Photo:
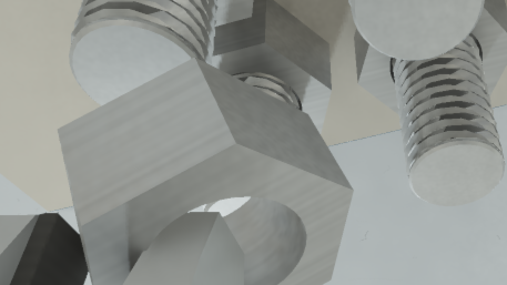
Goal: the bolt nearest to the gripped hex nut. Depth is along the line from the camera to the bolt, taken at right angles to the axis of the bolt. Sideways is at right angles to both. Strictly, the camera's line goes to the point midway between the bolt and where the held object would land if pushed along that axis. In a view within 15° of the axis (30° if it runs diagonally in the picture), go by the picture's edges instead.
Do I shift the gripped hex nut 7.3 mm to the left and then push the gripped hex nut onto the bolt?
No. Tilt the gripped hex nut's back end 17.6° to the left and 11.4° away from the viewer, pivoting on its leading end. Then make that move, and guide it straight on.
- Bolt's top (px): x=140, y=78
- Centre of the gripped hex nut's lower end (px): x=194, y=173
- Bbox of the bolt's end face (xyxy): [72, 25, 203, 123]
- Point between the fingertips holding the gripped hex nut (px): x=122, y=230
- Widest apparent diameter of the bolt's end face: 136 px
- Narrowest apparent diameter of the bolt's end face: 90 px
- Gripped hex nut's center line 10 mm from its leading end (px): x=219, y=233
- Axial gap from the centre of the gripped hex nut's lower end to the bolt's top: 12.8 mm
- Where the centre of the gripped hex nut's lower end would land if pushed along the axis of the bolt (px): x=203, y=96
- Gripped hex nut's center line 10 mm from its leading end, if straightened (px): x=187, y=243
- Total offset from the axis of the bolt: 7.3 mm
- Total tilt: 20.8°
